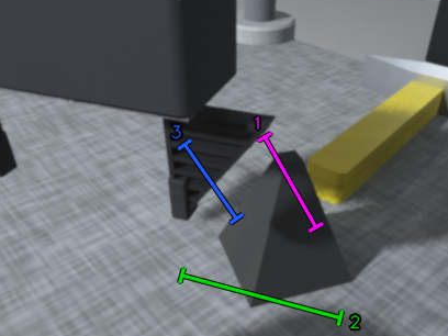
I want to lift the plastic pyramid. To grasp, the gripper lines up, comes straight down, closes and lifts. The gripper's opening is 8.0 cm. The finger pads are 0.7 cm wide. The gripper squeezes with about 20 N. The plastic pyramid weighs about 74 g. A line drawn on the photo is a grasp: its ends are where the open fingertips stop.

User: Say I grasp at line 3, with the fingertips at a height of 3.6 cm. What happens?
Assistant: The fingers miss it, and close on air.
